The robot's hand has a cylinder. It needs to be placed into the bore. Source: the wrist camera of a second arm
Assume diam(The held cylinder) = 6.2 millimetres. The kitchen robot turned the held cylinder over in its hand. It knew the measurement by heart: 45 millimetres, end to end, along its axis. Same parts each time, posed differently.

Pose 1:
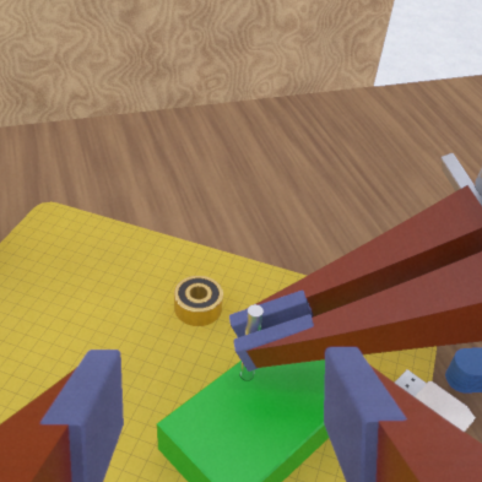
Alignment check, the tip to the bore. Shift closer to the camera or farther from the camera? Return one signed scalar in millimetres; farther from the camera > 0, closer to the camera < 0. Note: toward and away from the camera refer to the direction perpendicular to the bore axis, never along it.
0.0
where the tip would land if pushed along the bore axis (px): (247,375)

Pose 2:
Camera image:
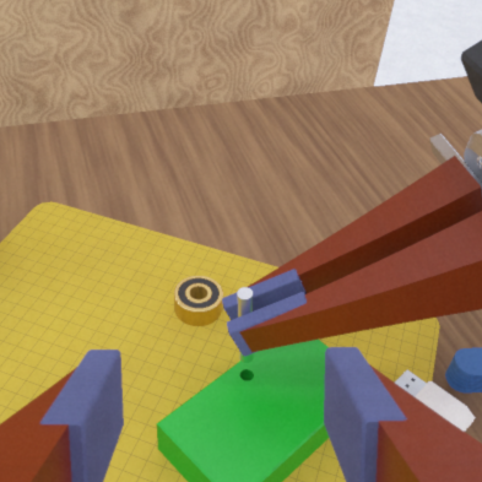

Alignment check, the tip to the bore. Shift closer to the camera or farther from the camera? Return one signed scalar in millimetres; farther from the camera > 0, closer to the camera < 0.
-3.0
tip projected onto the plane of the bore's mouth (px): (245,369)
